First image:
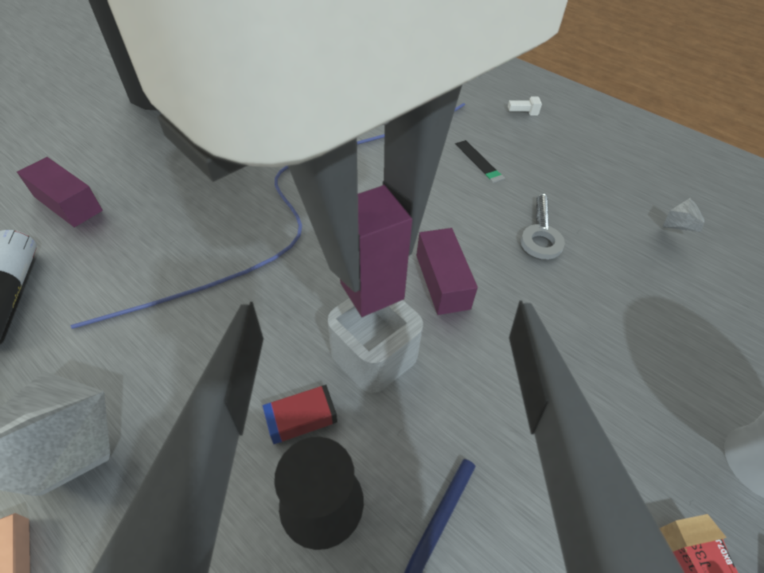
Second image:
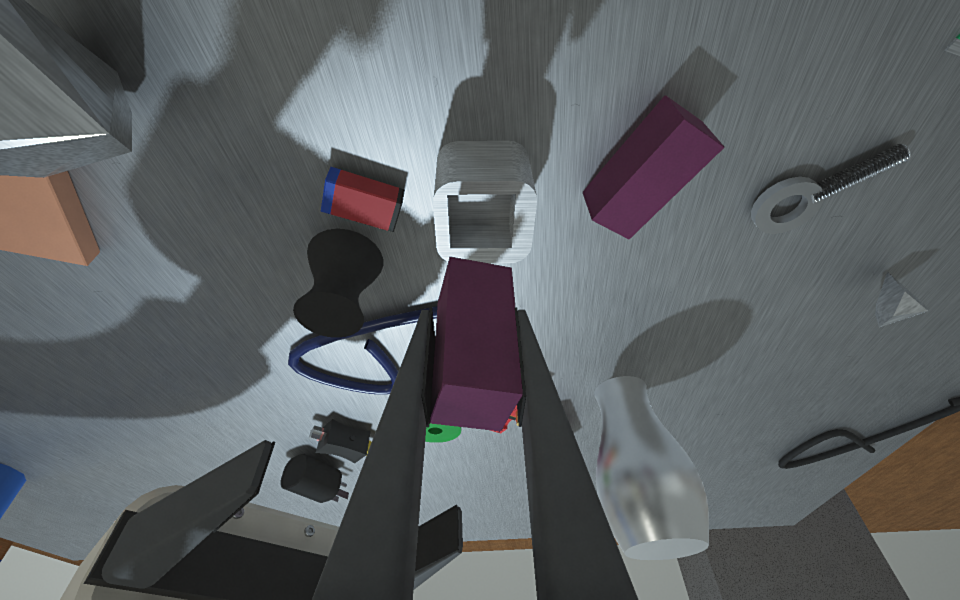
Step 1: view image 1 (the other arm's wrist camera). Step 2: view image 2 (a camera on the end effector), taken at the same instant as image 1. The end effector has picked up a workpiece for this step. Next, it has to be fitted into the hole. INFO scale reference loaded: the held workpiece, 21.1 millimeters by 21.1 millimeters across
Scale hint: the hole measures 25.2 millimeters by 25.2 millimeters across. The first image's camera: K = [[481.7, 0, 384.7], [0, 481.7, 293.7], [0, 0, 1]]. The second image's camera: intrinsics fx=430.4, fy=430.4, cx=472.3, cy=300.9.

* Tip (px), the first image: (372, 291)
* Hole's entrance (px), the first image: (371, 320)
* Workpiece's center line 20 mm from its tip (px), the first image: (372, 261)
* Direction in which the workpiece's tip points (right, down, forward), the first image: [-0.03, 0.61, 0.79]
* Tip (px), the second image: (473, 283)
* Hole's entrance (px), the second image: (481, 222)
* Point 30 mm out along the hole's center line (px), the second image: (483, 276)
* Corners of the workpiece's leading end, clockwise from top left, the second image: (449, 255), (511, 266), (494, 308), (438, 299)
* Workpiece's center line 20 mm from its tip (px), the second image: (473, 328)
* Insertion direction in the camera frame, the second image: [-0.01, -0.72, 0.69]
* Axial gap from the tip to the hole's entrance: 29.9 mm
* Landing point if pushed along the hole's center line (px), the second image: (472, 230)
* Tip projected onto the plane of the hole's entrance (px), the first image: (371, 329)
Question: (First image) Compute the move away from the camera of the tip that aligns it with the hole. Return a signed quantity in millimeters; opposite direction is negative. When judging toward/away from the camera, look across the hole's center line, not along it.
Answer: 5.1
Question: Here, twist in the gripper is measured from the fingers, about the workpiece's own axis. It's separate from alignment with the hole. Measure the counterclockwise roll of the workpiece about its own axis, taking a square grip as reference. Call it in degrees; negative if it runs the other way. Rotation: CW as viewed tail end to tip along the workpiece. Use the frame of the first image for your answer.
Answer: -14
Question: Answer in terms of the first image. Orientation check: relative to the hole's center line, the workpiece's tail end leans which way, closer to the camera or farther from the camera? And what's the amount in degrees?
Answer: 0°
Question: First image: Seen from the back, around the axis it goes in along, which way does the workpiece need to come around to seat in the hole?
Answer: Counterclockwise
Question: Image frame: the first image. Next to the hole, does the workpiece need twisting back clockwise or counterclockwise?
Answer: counterclockwise
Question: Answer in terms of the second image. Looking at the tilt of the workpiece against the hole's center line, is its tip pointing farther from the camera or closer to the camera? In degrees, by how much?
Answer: 0°
